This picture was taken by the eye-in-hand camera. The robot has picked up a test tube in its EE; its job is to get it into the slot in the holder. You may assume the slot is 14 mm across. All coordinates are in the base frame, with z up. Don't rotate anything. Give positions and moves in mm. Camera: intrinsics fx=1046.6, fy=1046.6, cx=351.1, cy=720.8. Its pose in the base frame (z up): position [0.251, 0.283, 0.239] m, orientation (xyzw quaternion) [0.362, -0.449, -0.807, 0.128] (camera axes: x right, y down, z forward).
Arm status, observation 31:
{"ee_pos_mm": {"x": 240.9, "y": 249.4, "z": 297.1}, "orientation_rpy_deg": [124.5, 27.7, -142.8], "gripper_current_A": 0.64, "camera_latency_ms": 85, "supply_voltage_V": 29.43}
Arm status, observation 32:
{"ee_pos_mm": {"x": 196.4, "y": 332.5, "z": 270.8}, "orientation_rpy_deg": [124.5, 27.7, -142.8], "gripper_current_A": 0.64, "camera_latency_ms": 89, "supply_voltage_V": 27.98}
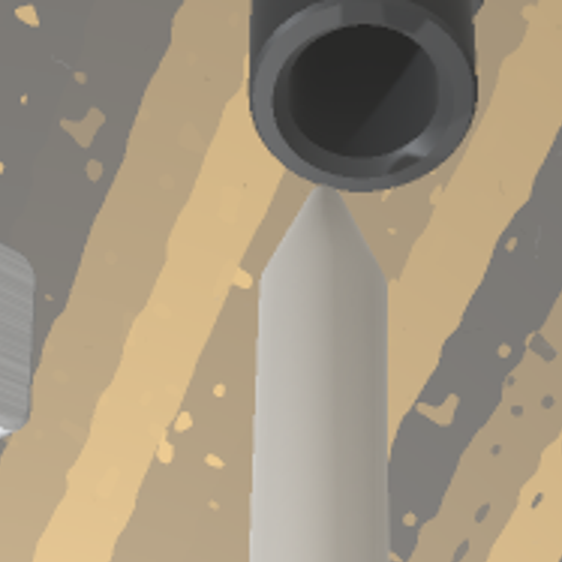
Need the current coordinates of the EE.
{"x": 196.4, "y": 332.5, "z": 270.8}
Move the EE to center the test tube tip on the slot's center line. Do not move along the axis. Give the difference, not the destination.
{"x": 0.5, "y": -3.8, "z": -4.1}
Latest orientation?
[124.5, 27.7, -142.8]
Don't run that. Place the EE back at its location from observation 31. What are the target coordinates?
{"x": 240.9, "y": 249.4, "z": 297.1}
